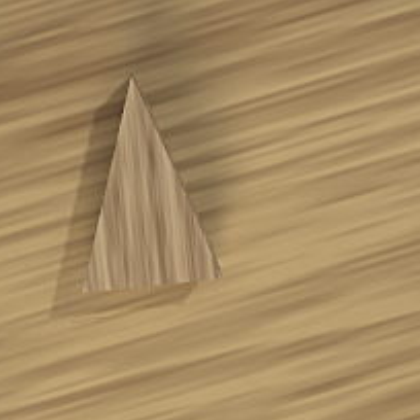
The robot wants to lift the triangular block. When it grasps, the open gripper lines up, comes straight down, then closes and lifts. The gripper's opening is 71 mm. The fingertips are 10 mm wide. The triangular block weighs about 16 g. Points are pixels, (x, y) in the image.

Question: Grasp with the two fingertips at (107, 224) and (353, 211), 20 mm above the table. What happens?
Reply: A finger hits the triangular block on the way in.
